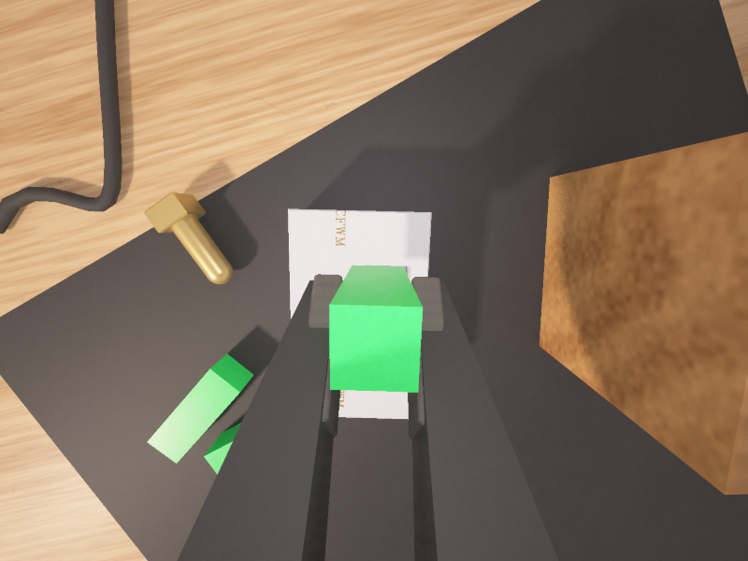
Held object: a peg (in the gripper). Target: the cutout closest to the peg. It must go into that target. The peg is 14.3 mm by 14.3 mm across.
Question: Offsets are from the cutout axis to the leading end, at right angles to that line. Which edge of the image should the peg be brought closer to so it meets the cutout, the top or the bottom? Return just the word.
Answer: bottom
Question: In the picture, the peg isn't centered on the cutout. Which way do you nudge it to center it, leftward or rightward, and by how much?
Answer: Rightward, 3 mm
